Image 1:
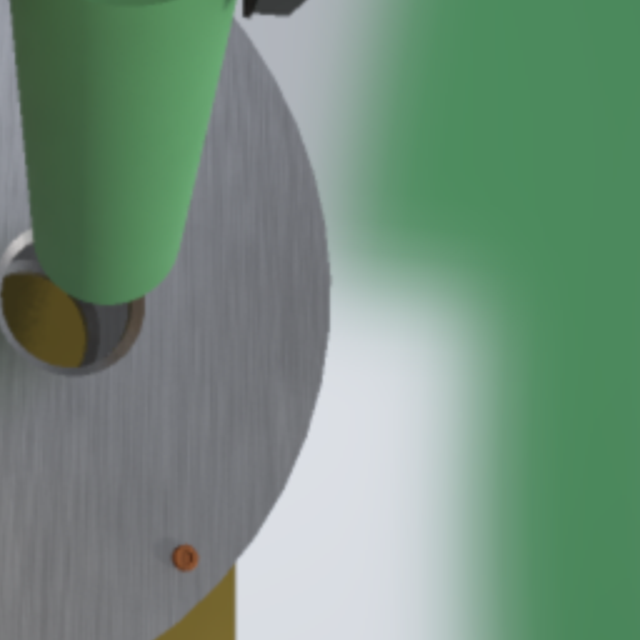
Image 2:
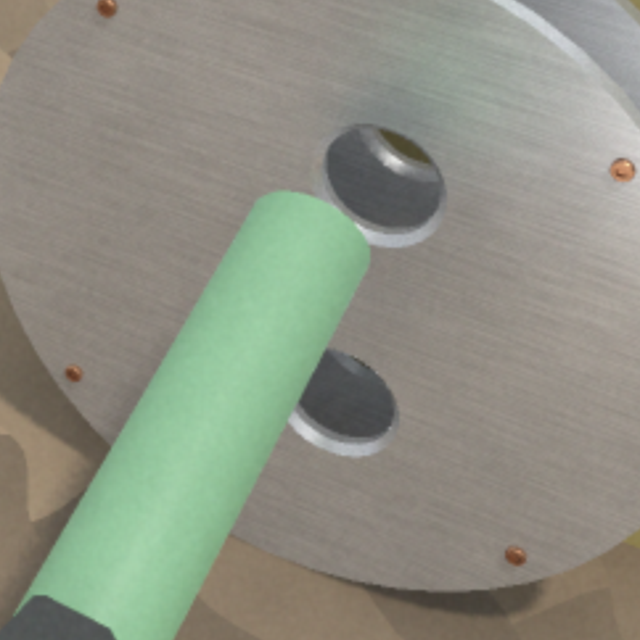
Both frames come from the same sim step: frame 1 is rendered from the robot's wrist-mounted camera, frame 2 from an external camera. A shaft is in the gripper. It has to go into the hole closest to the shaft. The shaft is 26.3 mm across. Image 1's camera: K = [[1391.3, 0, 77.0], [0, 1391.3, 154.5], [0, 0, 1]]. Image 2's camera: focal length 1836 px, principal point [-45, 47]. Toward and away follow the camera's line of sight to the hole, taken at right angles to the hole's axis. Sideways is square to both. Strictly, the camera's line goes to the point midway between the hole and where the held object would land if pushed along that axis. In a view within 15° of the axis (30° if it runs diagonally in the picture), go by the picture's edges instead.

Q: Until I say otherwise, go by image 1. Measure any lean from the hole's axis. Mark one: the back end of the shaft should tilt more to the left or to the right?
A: right
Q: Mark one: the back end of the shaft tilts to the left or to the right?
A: left
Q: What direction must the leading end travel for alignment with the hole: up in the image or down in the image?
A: down
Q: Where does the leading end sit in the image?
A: [106, 232]
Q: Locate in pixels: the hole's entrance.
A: [70, 297]
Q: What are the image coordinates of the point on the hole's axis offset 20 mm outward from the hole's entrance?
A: [101, 270]
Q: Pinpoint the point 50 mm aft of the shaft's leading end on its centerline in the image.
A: [113, 126]
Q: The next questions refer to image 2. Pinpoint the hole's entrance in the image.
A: [377, 186]
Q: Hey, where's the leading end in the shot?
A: [310, 236]
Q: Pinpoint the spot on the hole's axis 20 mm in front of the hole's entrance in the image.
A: [344, 233]
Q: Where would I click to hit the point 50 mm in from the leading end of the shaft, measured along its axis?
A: [206, 423]
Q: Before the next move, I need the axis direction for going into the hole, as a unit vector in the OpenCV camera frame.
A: [0.51, -0.44, 0.74]
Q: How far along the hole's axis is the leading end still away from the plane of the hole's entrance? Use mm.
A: 24.0 mm
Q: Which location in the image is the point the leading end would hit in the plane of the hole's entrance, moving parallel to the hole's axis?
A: [351, 179]
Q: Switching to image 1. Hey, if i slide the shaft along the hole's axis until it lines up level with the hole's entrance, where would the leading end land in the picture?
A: [68, 267]
